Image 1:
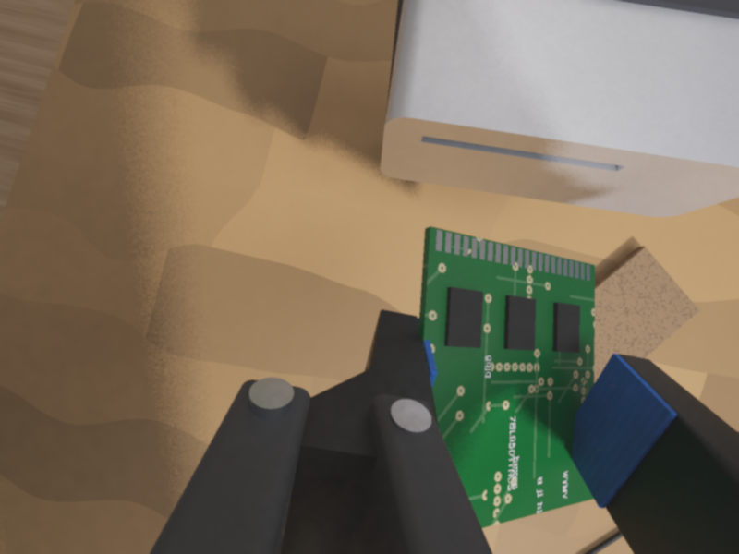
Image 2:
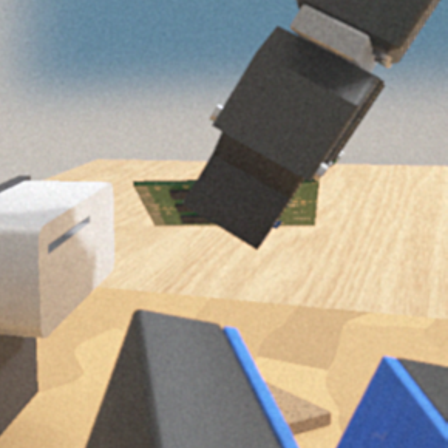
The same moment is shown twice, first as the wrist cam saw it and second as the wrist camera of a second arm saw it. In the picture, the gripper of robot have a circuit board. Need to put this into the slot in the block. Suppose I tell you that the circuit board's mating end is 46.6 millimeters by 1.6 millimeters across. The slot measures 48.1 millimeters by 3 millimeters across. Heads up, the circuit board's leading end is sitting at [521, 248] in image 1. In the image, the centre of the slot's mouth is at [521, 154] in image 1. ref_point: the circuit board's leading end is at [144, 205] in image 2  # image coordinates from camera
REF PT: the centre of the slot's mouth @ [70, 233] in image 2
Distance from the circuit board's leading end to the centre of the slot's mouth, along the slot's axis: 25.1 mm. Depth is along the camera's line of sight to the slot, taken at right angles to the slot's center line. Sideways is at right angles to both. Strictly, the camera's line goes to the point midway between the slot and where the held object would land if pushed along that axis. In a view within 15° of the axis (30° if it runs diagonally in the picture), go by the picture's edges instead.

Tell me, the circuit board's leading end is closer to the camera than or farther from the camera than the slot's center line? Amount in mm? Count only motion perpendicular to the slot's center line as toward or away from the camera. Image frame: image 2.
closer, 4.2 mm
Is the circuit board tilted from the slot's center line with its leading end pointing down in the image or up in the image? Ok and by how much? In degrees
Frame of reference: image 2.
down, 2°
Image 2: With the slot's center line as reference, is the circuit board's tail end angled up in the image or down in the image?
up
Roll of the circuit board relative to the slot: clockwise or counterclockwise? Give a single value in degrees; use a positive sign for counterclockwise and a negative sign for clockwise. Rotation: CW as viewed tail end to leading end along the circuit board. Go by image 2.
-27
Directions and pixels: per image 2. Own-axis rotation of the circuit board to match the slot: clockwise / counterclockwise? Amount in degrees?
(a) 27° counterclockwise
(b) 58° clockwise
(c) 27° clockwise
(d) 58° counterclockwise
a
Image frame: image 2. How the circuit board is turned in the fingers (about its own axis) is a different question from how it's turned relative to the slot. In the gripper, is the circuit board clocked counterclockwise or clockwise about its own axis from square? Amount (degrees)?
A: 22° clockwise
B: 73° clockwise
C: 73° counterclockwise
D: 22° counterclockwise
A
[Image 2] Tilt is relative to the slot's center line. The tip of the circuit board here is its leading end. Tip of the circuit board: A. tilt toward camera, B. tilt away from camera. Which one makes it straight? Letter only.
B
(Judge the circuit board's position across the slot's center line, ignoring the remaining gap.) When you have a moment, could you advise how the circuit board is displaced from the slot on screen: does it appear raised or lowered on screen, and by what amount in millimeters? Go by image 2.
Raised, 10.0 mm
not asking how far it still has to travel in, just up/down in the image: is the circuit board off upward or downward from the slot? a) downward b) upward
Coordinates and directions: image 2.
b
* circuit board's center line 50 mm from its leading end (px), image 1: [513, 513]
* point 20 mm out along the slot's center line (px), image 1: [512, 236]
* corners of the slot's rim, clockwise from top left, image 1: [422, 135], [626, 166], [617, 171], [420, 141]
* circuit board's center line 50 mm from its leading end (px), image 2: [314, 203]
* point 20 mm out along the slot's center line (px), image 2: [130, 235]
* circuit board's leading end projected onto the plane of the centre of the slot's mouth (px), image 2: [67, 202]
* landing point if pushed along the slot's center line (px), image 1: [534, 130]
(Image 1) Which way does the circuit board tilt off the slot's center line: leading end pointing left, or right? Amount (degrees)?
left, 4°
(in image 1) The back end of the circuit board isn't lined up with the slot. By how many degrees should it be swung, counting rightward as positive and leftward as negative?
-4°
